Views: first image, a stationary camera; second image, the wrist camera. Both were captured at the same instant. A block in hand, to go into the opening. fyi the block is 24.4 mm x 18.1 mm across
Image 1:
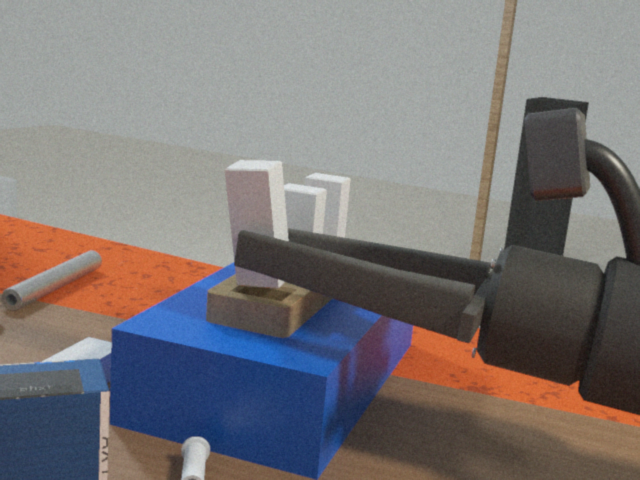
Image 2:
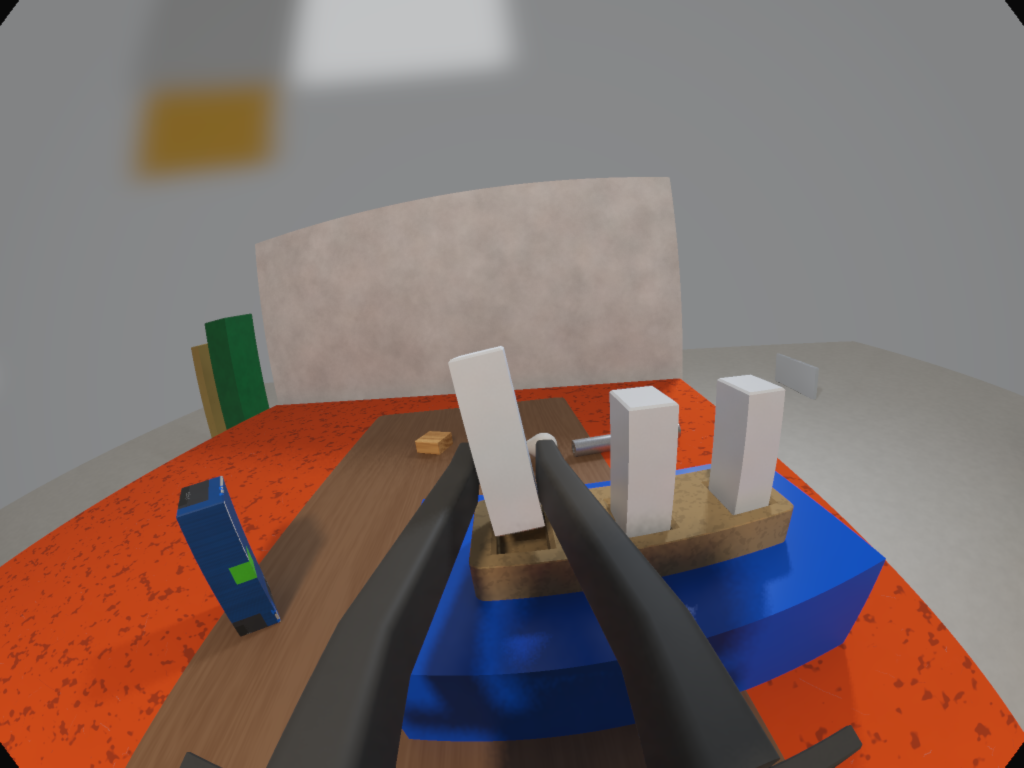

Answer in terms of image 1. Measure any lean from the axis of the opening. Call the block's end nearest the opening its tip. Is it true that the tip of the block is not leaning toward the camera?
Yes
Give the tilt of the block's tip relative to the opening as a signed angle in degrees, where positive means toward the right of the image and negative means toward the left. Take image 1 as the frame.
+9°
